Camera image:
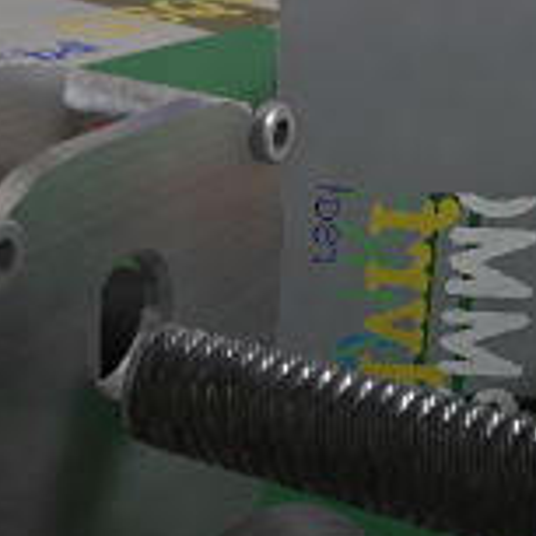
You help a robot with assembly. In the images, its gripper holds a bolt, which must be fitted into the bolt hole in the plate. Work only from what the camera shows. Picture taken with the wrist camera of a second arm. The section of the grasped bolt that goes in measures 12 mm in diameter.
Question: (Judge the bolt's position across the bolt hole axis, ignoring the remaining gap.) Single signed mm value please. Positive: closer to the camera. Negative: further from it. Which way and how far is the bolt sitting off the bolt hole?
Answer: 1.1
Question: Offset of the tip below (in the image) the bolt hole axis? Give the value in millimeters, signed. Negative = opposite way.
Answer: 4.7
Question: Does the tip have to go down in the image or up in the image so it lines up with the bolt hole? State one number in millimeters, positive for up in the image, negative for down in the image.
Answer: 4.7
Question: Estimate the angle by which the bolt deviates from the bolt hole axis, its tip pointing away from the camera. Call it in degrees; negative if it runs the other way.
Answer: 4
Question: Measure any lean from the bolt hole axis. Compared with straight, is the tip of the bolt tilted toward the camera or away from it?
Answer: The tip is tilted 4° away from the camera.
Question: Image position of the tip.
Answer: [156, 383]
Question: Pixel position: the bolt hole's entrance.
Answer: [131, 324]
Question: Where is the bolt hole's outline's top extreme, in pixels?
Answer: [150, 259]
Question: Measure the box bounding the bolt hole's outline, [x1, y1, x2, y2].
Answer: [93, 258, 167, 389]
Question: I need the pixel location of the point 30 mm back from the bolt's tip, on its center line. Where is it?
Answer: [442, 462]
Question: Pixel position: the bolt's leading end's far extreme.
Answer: [188, 391]
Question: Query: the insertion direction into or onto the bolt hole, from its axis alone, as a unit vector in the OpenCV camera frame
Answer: [-0.85, -0.23, 0.48]
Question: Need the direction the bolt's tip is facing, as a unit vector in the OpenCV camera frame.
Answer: [-0.81, -0.20, 0.54]
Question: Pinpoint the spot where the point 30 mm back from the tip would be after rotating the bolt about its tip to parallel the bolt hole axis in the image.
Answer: [451, 469]
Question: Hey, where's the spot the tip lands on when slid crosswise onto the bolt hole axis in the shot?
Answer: [176, 336]
